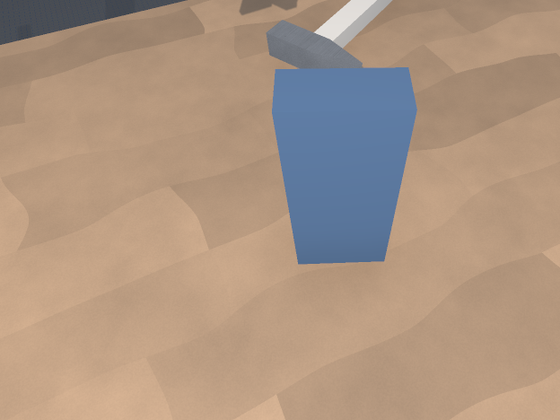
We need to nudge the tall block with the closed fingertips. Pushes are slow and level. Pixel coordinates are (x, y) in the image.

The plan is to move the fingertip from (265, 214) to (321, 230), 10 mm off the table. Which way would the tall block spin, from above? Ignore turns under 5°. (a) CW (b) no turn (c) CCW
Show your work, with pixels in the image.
In the image, it goes mostly right.
The center of mass is at (341, 186). Projected to the push's height, it's at (340, 236).
The push's line passes through the center of mass.
Pushing right, through the center of mass, slides it with almost no turn.
Answer: b
